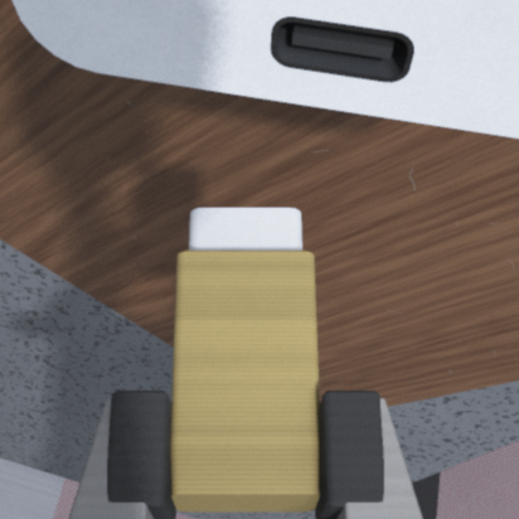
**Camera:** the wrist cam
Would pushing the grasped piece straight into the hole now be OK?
Not yet. Tilt the grasped piece's rear end 11° left and 4° to the near side, pivoting on its tip. Move the grasped piece 8.2 mm right and 22.9 mm to the near side. Then slide it straight in.
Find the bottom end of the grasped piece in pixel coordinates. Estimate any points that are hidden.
[245, 217]
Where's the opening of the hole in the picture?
[341, 50]
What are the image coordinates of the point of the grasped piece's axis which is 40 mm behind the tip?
[245, 477]
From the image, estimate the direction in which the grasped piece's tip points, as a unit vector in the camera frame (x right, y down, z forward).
[0.00, -0.93, 0.37]
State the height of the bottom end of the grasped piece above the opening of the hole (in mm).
12.4 mm
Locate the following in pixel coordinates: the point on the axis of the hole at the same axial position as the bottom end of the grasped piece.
[328, 119]
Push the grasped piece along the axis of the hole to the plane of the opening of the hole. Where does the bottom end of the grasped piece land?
[260, 155]
